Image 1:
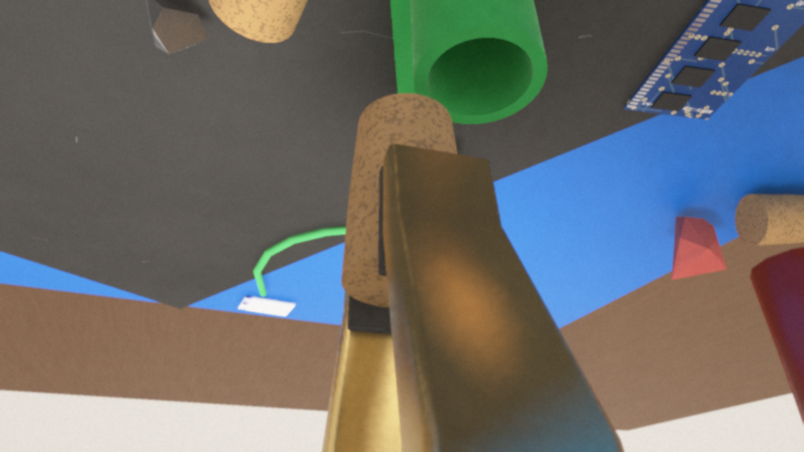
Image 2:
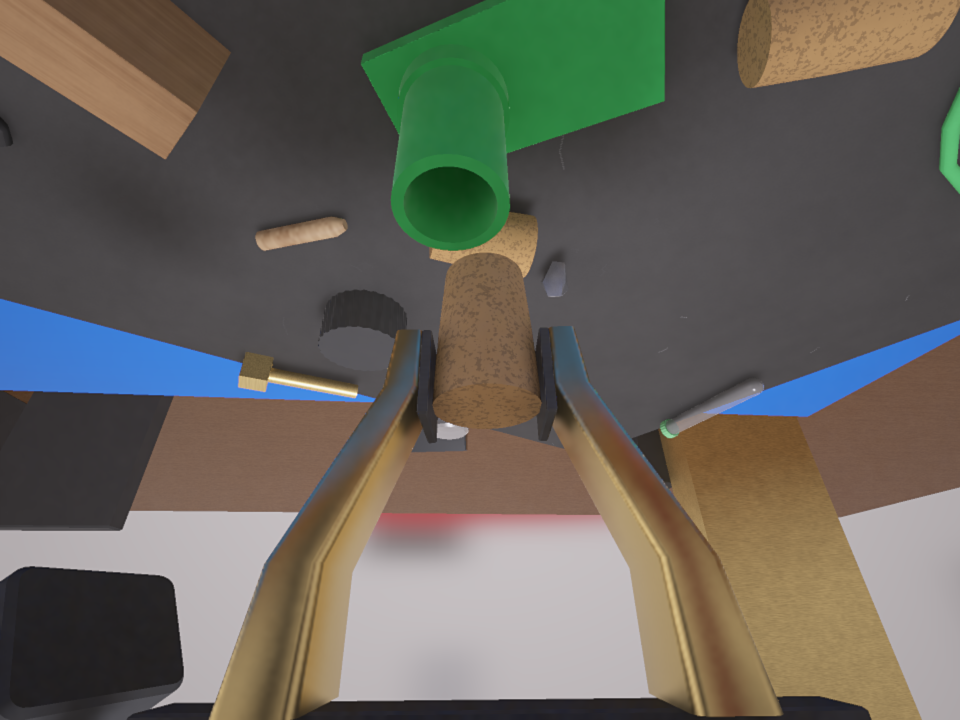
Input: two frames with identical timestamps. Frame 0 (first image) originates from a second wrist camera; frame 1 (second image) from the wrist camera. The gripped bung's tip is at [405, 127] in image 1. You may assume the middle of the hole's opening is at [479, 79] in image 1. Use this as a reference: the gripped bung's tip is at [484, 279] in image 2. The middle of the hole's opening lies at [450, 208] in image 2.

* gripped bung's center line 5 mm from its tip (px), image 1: [405, 142]
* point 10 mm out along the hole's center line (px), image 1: [483, 109]
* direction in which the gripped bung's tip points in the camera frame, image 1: [-0.01, -0.86, 0.51]
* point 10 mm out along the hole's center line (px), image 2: [449, 233]
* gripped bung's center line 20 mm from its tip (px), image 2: [485, 335]
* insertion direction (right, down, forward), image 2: [-0.01, -0.86, 0.51]
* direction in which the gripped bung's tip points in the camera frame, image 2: [-0.01, -0.86, 0.51]
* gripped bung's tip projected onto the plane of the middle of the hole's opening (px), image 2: [483, 251]
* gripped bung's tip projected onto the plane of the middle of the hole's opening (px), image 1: [404, 92]
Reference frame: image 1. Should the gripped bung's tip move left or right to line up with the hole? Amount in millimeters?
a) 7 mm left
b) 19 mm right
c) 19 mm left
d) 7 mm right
b
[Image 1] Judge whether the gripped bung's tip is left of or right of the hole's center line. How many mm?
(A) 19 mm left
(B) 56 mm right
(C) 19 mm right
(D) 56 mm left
A
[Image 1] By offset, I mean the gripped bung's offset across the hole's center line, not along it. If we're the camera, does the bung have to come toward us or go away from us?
toward us
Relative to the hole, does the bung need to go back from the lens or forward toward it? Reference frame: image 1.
Forward toward the lens, 2 mm.
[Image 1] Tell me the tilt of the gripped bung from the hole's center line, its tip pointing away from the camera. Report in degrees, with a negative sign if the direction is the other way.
0.2
